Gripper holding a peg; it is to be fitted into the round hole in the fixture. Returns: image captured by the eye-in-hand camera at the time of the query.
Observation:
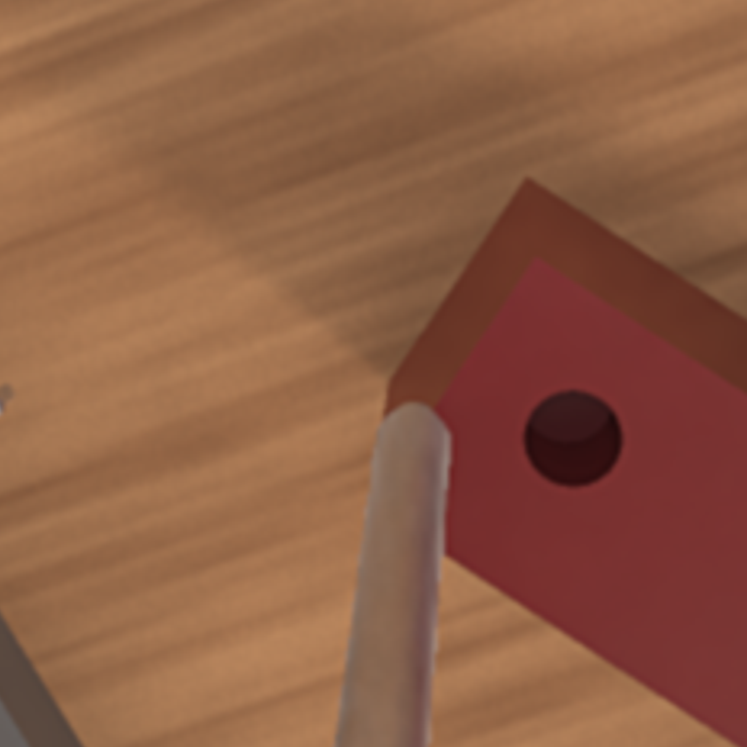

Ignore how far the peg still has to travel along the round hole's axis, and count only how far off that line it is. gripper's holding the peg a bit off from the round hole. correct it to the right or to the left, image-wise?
to the right
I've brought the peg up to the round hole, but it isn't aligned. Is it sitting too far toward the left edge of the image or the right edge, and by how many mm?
The left edge, 12 mm
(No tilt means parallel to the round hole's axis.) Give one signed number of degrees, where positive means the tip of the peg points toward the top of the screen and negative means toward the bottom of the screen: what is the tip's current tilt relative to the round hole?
10
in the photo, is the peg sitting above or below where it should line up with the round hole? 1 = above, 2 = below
1
